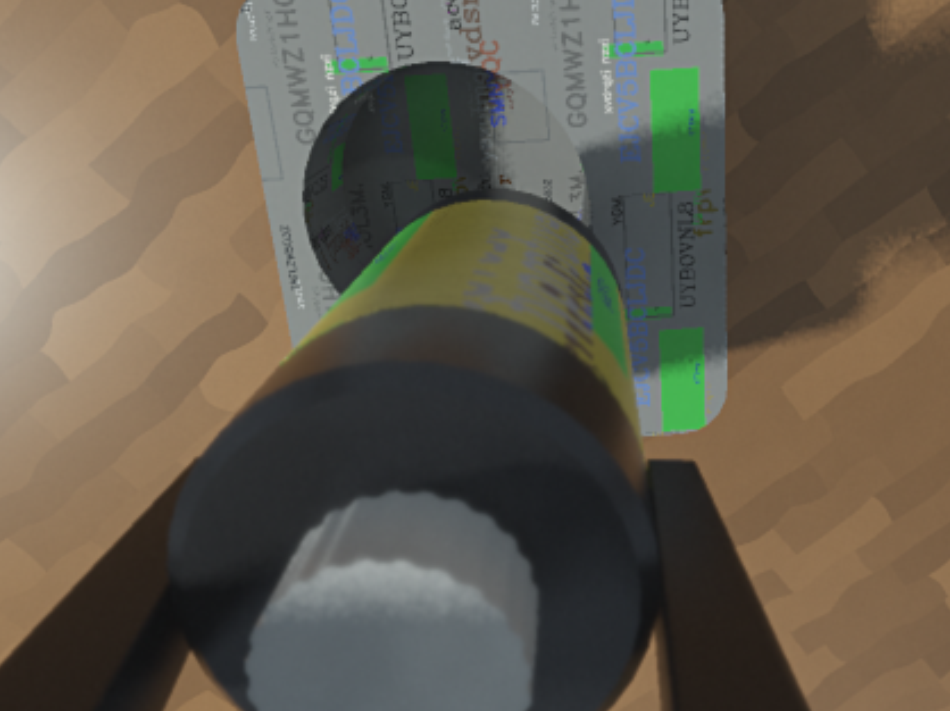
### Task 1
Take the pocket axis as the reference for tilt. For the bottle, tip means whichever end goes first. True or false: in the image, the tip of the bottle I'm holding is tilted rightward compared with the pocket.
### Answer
True
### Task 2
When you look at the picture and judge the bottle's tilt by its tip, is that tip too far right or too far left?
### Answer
The tip is too far right.
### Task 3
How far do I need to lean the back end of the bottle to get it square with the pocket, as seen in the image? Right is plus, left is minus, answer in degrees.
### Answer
2°
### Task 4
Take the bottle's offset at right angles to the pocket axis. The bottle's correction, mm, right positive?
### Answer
-9.8 mm
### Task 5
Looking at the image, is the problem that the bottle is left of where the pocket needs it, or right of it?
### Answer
It's right of it.
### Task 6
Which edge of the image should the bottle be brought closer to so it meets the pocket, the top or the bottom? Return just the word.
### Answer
top
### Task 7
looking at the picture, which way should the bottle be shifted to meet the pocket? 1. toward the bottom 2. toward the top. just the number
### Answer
2
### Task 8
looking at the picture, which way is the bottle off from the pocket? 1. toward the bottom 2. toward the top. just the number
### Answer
1
